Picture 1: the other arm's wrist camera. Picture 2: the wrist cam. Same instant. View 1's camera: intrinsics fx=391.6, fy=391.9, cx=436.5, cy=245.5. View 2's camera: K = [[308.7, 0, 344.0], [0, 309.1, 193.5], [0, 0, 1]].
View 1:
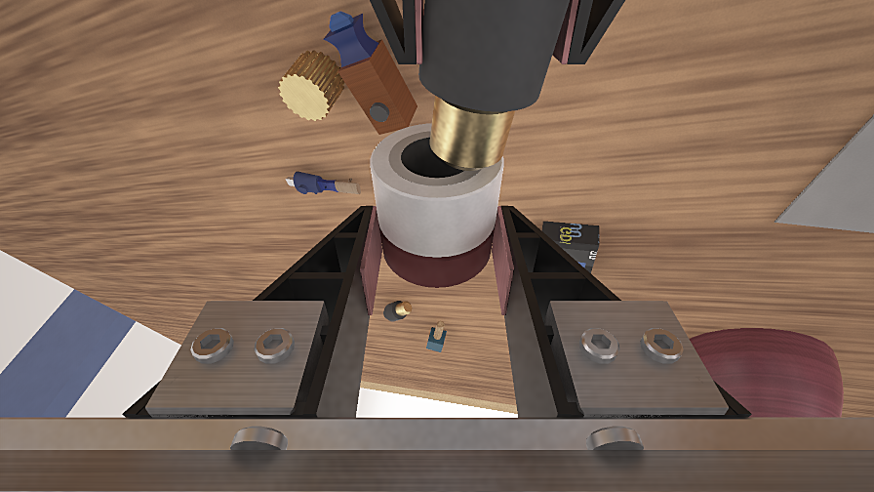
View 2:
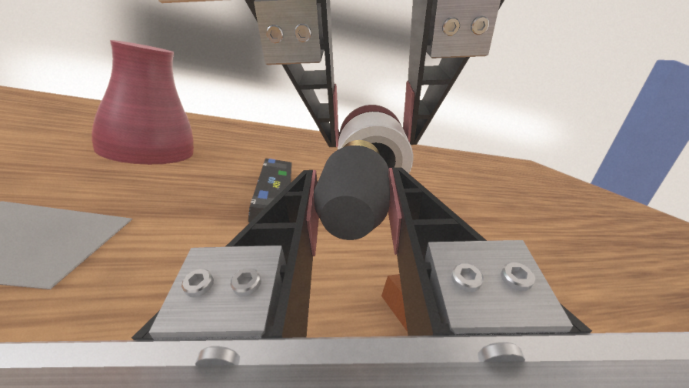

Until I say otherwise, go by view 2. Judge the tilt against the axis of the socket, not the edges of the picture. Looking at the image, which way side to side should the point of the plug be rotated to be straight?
Left

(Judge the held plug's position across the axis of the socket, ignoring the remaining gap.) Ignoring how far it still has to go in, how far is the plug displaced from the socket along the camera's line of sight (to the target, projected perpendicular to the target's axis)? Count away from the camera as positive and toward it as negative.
-3.6 mm

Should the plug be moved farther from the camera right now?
Yes
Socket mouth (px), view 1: x=437, y=156
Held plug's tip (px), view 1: x=464, y=155
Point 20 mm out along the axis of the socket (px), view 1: x=437, y=48
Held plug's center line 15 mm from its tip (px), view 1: x=480, y=75
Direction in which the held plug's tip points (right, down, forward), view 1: [-0.12, 0.69, 0.72]
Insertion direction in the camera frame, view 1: [0.00, 0.69, 0.73]
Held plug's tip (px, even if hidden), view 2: x=360, y=157
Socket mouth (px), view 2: x=375, y=161
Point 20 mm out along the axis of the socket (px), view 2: x=380, y=191
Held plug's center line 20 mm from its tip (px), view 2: x=354, y=186
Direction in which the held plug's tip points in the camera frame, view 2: [0.13, -0.51, 0.85]
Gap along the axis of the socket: 2.1 mm
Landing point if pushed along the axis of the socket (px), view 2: x=359, y=154
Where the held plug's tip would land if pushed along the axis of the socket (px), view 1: x=464, y=165
